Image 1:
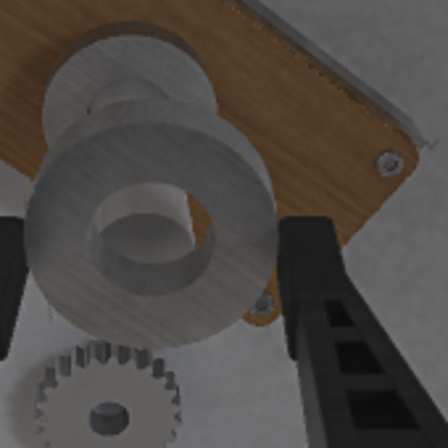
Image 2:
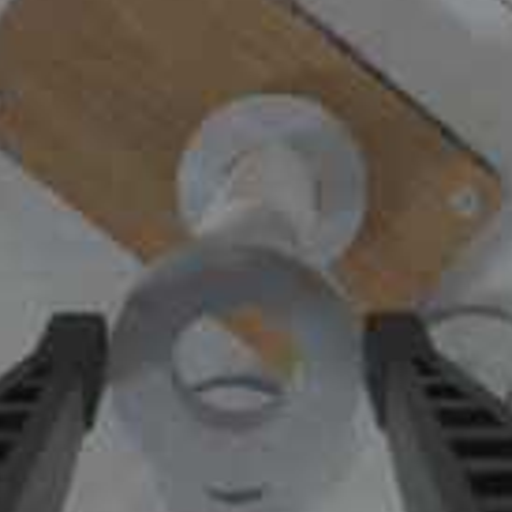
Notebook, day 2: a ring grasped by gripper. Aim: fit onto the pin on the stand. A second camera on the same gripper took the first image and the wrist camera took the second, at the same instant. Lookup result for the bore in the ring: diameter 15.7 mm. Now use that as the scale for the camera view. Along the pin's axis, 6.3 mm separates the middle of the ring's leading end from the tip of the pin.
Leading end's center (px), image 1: (153, 210)
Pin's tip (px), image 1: (143, 260)
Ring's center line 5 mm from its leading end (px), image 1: (152, 227)
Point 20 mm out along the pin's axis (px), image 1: (151, 341)
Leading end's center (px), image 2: (236, 351)
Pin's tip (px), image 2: (247, 255)
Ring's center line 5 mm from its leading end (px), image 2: (235, 362)
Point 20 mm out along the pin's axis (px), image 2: (234, 292)
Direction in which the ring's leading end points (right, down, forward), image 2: [-0.01, -0.30, 0.95]
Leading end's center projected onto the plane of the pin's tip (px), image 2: (240, 338)
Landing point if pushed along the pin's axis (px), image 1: (150, 188)

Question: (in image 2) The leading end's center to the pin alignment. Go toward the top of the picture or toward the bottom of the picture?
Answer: Up

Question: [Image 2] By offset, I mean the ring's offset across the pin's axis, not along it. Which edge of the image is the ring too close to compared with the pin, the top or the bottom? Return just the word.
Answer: bottom

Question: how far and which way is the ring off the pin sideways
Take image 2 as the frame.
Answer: 1.0 mm left

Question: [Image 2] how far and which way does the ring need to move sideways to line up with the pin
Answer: 1.0 mm right

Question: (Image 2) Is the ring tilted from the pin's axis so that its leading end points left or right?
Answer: Left

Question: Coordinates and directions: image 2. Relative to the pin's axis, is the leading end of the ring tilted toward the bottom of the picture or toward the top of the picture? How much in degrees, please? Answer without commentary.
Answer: Up, 1°

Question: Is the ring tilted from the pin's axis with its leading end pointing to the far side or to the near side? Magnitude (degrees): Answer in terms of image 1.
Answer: Far side, 1°

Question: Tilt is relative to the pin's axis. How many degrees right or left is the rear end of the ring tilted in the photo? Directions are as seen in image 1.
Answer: 4° left.

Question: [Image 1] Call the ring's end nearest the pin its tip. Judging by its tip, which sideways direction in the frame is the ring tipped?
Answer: Right
